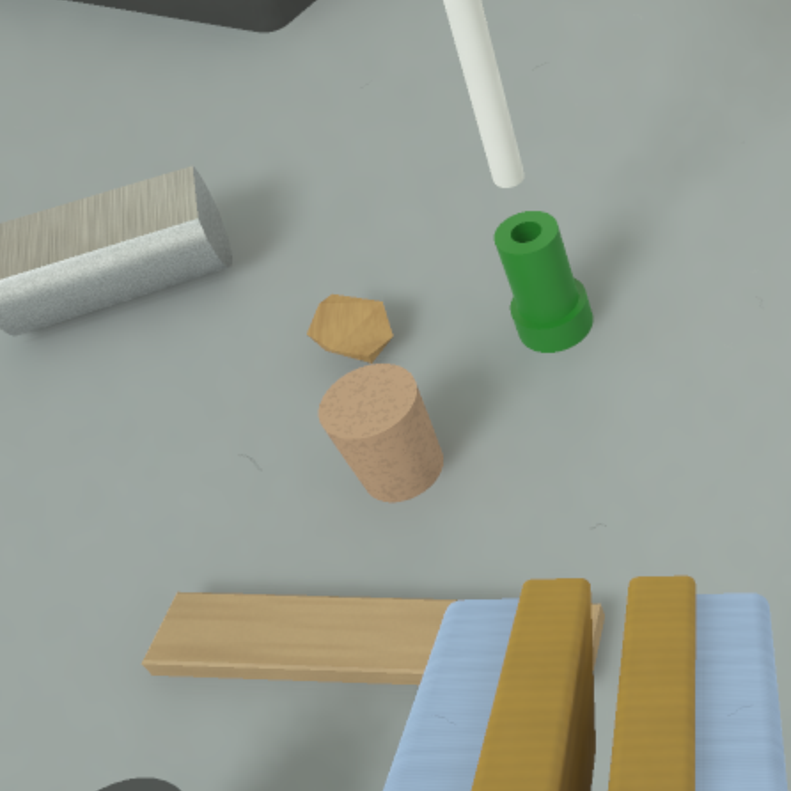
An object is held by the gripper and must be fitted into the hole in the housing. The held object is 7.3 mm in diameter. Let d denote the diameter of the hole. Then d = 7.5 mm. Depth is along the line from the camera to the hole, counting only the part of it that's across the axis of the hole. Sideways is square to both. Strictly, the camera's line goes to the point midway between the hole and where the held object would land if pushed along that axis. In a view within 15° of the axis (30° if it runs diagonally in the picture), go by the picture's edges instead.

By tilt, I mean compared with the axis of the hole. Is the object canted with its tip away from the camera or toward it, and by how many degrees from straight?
Tip away from the camera, 6°

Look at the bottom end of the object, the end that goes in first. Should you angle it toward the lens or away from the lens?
toward

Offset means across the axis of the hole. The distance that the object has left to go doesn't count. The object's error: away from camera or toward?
Away from the camera.

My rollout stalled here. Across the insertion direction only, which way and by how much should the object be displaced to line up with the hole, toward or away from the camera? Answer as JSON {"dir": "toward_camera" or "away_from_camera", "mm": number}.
{"dir": "toward_camera", "mm": 7.2}

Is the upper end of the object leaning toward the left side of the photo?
No

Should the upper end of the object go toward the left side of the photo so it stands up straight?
Yes
